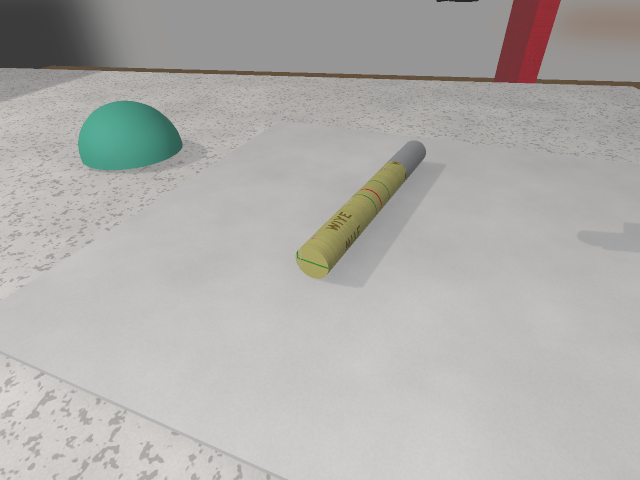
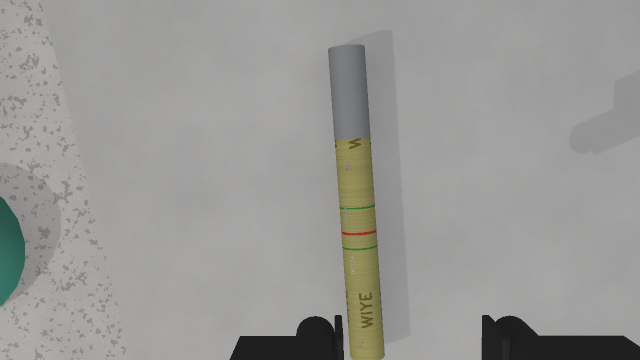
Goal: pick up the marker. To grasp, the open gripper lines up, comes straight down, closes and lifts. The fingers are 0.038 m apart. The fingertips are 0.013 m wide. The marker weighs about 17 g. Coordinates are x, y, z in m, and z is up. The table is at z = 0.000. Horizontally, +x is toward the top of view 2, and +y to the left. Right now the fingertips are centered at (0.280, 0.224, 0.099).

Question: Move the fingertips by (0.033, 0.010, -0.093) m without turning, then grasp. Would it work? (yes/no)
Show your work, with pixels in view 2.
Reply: Open fingertips: (313, 185) and (397, 184)
Their height above the table: 0.006 m
Way in: clear.
The fingers overlap it by 0.010 m from their tips.
Width at the pads: 0.016 m
Once gripped, the pads press on it head-on.
Weight: about 17 g
Center of mass: (357, 204), 0.009 m horizontally from the middle of where it's gripped
The pads can hold that.
Answer: yes

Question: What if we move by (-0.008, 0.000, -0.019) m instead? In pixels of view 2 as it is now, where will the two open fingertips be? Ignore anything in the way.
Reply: (339, 336) and (461, 336)

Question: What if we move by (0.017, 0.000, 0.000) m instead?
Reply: (342, 276) and (482, 275)

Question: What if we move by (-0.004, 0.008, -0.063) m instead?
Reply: (317, 284) and (412, 283)
